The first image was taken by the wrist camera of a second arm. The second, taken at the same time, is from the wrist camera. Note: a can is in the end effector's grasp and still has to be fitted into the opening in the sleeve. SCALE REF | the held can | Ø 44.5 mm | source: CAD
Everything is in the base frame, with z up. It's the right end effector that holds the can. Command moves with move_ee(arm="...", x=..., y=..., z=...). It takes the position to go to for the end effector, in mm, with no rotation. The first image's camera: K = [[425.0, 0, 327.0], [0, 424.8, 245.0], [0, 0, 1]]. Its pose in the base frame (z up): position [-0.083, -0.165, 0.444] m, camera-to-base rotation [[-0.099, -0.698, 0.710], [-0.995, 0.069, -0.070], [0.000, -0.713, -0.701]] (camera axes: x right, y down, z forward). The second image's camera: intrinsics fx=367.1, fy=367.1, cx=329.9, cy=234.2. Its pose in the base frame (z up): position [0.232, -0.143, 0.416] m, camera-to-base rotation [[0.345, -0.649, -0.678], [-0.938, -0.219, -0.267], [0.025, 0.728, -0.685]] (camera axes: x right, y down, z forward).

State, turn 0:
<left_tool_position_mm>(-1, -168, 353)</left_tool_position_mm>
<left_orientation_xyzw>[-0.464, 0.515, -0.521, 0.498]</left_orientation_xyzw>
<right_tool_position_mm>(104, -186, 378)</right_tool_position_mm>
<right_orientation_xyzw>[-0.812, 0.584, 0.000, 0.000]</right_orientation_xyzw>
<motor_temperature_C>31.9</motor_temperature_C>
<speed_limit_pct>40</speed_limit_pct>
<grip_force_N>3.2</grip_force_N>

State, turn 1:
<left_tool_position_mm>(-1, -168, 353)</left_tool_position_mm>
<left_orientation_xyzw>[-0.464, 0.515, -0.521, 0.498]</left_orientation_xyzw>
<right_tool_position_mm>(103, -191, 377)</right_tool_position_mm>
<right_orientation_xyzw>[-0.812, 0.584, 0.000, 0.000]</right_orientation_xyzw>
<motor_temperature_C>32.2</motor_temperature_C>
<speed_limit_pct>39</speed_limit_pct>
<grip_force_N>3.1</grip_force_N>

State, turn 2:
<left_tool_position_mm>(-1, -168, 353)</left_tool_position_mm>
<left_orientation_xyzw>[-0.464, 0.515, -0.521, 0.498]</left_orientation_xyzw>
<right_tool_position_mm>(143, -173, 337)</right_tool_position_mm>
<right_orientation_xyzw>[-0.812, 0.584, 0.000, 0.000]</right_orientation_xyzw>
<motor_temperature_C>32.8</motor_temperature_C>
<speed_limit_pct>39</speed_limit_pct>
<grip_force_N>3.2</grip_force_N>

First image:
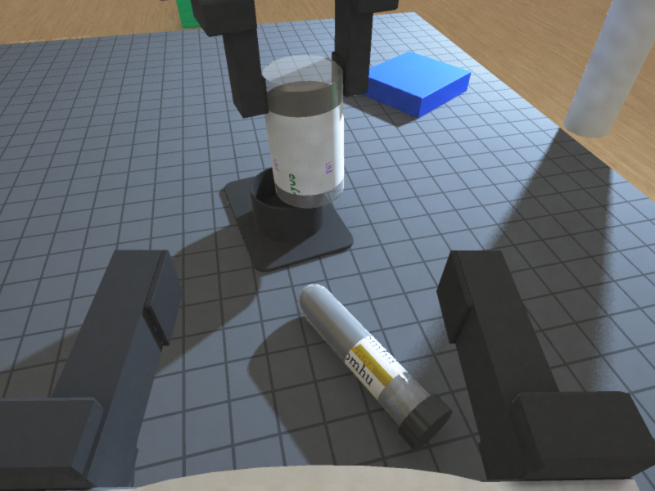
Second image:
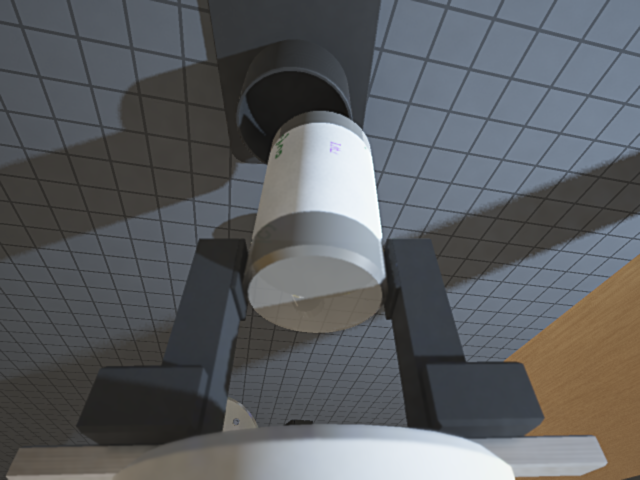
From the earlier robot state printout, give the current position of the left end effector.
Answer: (-1, -168, 353)

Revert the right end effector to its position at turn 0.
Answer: move_ee(arm="right", x=104, y=-186, z=378)

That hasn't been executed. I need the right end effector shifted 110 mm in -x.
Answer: move_ee(arm="right", x=33, y=-173, z=337)

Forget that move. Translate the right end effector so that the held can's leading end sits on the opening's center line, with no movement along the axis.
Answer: move_ee(arm="right", x=152, y=-158, z=337)
